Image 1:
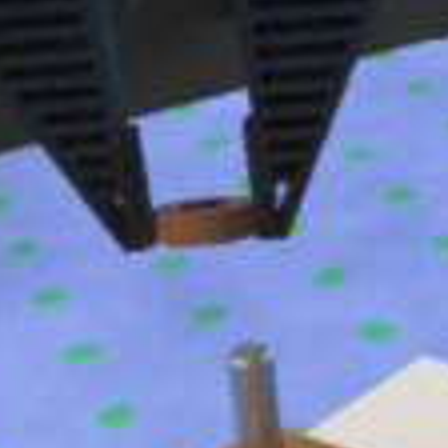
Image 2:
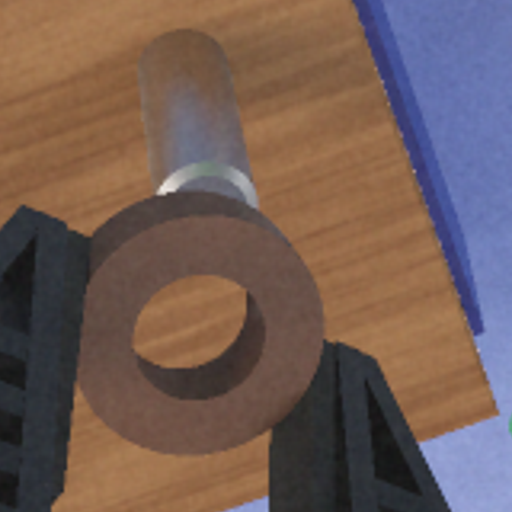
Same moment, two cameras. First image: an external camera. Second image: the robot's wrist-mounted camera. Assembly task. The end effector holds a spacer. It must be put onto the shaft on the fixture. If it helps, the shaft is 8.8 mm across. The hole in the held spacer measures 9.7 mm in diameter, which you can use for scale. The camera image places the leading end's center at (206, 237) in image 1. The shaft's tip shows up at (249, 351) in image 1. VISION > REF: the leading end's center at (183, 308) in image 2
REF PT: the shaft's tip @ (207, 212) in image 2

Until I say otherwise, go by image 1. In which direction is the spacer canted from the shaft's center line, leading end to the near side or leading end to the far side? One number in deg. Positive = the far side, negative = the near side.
-14
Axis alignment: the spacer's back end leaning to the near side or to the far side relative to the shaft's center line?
Far side
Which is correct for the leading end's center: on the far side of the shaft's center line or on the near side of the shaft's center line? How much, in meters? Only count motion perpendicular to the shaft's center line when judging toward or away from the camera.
Far side, 0.003 m
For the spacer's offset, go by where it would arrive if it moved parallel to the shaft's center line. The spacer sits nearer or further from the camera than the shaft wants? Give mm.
Further, 3 mm.
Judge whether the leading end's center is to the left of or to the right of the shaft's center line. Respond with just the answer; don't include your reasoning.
Left
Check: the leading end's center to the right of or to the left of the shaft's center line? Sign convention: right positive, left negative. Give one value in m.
-0.006
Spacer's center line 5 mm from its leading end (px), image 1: (204, 211)
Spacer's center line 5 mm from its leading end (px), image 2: (196, 332)
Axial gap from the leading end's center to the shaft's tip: 0.022 m
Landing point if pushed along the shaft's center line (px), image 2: (162, 160)
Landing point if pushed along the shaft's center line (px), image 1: (219, 347)
